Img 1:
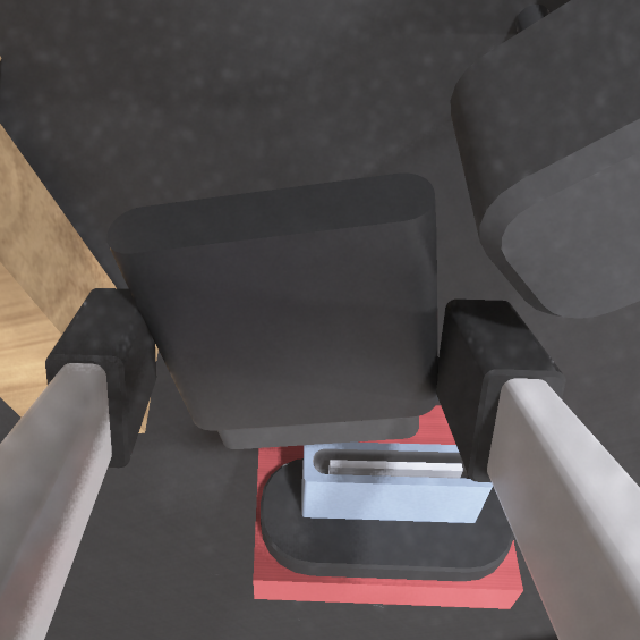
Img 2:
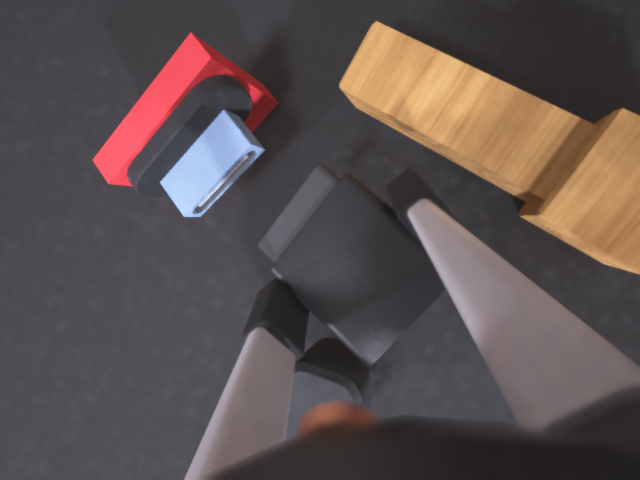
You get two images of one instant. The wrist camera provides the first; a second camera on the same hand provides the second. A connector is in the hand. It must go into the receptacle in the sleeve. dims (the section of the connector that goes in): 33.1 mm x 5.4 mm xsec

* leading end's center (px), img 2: [289, 206]
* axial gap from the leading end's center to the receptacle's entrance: 26 mm
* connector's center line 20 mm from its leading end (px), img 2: [337, 250]
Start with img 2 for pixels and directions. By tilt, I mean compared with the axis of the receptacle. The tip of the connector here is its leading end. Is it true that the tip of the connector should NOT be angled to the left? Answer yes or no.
yes
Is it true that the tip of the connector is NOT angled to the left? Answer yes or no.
no
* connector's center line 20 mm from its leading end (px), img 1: [300, 360]
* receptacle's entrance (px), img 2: [224, 183]
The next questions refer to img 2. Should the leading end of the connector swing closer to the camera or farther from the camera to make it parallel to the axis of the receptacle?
closer
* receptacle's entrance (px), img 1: [396, 463]
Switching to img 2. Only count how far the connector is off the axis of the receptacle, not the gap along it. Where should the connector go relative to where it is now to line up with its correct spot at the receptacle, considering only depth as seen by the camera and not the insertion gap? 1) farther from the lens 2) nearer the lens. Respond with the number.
1
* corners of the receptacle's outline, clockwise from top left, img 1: [313, 448], [477, 453], [482, 479], [314, 474]
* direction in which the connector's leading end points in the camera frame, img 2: [-0.72, -0.66, 0.22]
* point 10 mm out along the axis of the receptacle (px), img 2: [239, 205]
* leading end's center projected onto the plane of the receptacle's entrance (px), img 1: [312, 500]
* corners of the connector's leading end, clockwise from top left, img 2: [318, 162], [324, 165], [264, 245], [255, 247]
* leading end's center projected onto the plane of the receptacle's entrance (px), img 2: [242, 145]
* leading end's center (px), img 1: [318, 430]
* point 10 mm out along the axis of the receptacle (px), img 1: [403, 437]
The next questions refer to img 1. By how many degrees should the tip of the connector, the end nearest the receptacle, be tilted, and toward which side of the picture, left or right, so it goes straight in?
10° to the left
